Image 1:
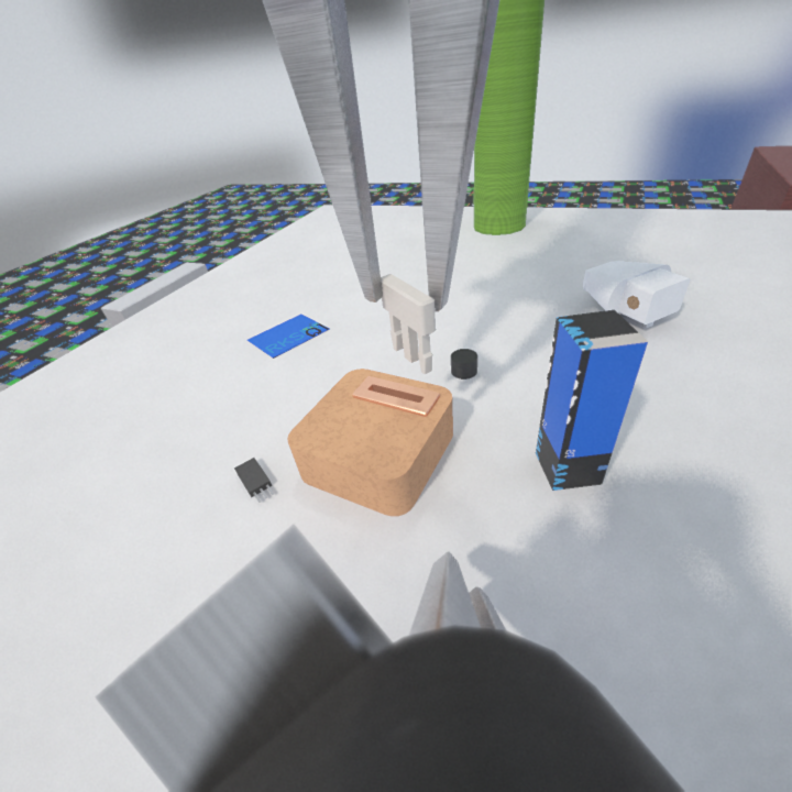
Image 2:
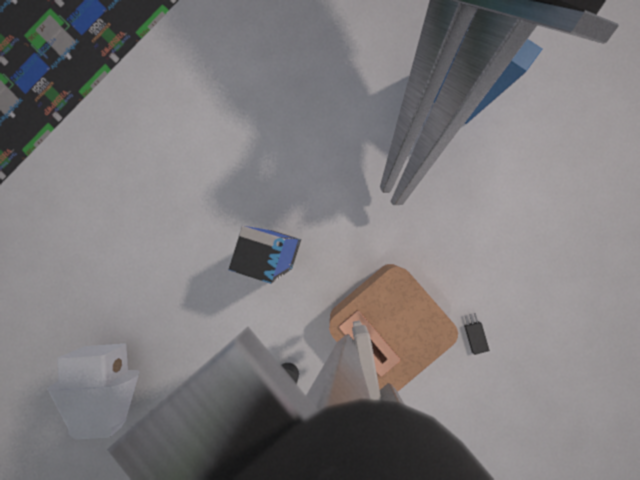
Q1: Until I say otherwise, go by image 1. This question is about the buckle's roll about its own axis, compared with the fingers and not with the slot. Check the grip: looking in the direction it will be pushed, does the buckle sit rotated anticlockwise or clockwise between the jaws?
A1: It sits rotated clockwise between the jaws.

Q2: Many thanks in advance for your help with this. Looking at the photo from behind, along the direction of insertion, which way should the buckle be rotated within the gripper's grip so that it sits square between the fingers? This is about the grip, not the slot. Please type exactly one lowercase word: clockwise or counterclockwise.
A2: counterclockwise

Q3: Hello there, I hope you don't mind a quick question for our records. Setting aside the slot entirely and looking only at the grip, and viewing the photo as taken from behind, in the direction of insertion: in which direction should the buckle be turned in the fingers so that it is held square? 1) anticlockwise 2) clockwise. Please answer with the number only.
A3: 1

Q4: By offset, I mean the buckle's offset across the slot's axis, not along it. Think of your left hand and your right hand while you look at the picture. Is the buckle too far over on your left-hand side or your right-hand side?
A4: It's too far over on the right-hand side.

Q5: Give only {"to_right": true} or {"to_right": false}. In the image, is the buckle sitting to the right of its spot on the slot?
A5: {"to_right": true}

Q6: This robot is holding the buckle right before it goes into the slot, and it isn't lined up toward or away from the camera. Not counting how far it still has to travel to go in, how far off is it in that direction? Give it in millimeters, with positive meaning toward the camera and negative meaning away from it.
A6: +4.7 mm

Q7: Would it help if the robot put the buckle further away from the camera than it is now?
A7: Yes

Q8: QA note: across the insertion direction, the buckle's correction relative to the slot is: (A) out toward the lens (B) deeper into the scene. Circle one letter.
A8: B

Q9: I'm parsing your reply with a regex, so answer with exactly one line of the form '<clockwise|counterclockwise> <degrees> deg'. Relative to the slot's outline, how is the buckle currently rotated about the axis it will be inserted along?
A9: clockwise 31 deg
